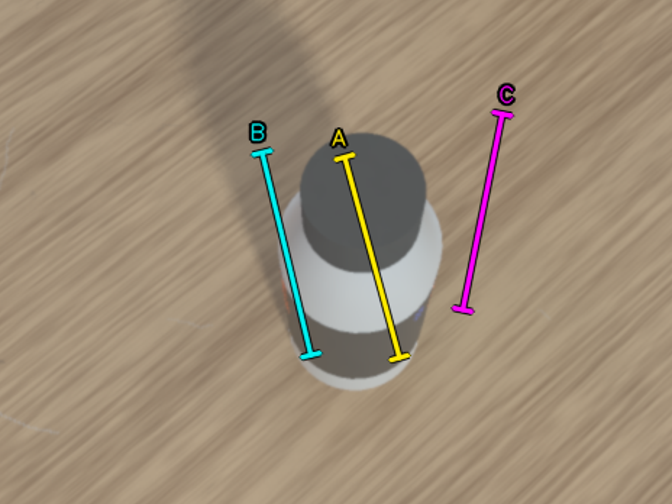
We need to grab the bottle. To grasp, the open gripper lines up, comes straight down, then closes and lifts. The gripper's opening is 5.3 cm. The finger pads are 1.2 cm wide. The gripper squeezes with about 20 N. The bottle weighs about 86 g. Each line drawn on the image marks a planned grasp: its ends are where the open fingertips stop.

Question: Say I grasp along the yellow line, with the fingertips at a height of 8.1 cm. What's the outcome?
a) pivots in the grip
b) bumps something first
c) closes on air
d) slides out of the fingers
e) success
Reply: e
